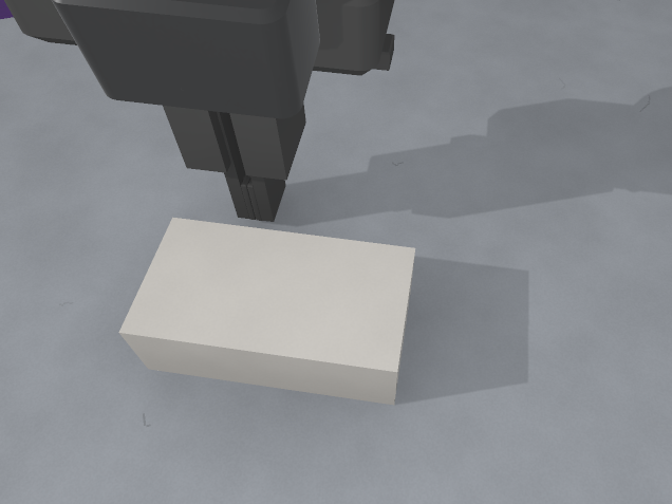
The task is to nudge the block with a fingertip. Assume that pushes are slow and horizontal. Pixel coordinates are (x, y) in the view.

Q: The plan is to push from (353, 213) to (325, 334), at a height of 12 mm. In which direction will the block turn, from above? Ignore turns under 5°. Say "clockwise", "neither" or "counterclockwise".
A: clockwise
